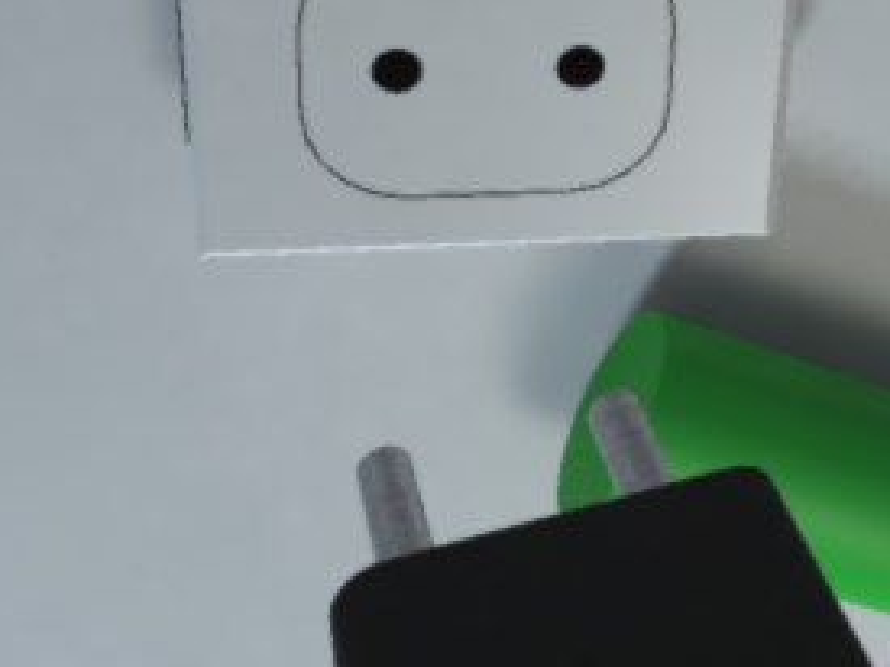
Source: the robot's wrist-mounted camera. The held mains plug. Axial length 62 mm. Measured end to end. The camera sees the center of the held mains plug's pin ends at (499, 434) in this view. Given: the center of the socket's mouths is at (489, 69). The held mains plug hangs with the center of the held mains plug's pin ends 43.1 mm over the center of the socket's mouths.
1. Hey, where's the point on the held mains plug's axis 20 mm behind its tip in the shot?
(566, 625)
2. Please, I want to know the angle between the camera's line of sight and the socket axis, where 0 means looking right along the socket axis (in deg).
29°
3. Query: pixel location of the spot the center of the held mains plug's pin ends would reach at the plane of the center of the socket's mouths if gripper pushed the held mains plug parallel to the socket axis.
(487, 151)
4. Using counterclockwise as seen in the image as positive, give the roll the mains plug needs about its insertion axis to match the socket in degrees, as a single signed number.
-3
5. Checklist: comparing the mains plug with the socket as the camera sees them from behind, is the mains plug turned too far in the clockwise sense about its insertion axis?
No
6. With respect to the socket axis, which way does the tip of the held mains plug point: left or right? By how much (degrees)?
left, 12°
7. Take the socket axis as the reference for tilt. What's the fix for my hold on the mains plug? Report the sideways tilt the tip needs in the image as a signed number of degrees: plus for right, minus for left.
12°
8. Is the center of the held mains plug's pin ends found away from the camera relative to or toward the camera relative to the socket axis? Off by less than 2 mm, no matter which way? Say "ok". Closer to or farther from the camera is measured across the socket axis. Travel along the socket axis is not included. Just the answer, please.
away
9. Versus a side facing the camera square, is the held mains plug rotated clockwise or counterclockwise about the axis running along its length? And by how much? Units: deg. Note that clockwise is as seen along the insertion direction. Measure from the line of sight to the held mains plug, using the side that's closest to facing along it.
clockwise, 12°
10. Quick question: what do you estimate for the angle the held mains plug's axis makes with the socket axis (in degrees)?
12°
